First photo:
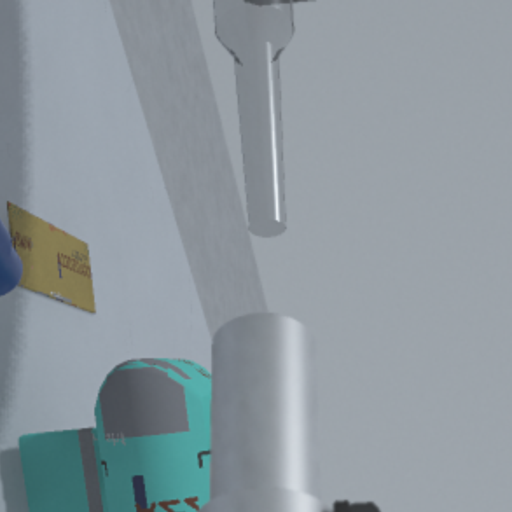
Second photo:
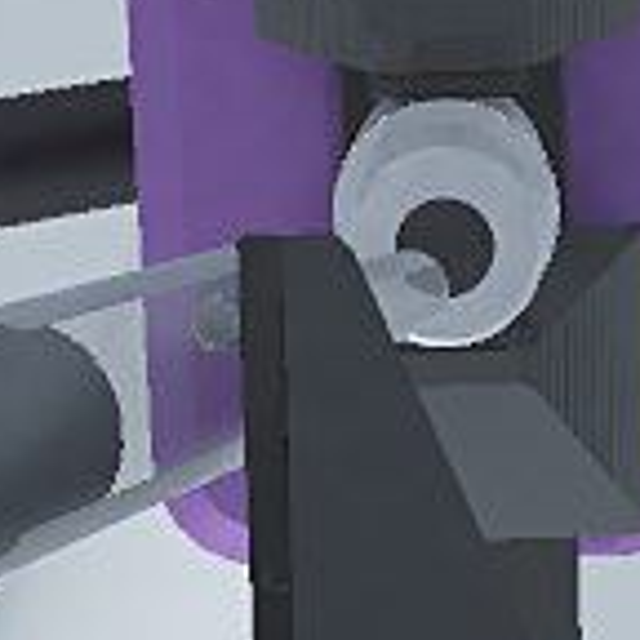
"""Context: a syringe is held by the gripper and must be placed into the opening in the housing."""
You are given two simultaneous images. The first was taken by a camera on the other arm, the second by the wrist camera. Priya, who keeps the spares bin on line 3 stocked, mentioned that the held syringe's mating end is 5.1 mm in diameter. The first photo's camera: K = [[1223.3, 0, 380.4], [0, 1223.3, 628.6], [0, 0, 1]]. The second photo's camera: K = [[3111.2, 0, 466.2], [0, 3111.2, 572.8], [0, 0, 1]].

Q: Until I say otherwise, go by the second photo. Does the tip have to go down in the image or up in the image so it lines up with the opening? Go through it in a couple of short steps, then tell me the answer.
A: Tip at (410, 290), opening at (444, 248)
Gap along the axis ≈ 14.3 mm
Pushed straight in, it lands at (414, 262)
Its miss has a component of 14.0 px down in the image
Scale that way ≈ 18.04 px/mm
Offset = 14.0 / 18.04 = 0.8 mm
Answer: up

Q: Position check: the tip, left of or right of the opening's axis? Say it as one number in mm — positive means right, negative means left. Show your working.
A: Tip at (410, 290), opening at (444, 248)
Gap along the axis ≈ 14.3 mm
Pushed straight in, it lands at (414, 262)
Its miss has a component of 30.4 px left
Scale that way ≈ 18.03 px/mm
Offset = 30.4 / 18.03 = 1.7 mm
Answer: -1.7

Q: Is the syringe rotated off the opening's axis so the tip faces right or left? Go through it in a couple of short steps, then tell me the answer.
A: Tip at (410, 290)
30 mm back along its center line: (206, 363)
If it were straight, that would be at (400, 371)
The difference has a component of 195.3 px left
At about 23.99 px/mm, that's 195.3 / 23.99 = 8.1 mm
Its rear end leans asin(8.1 / 30) = 16° that way, so its tip points right
Answer: right

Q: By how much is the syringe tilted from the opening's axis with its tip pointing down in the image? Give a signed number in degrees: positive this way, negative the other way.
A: 0
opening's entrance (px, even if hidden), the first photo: (264, 343)
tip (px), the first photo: (267, 228)
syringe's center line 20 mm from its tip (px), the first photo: (256, 63)
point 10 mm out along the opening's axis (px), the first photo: (263, 270)
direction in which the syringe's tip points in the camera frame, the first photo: [0.08, 0.99, -0.15]
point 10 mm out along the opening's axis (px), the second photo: (444, 266)
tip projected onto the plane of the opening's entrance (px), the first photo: (268, 333)
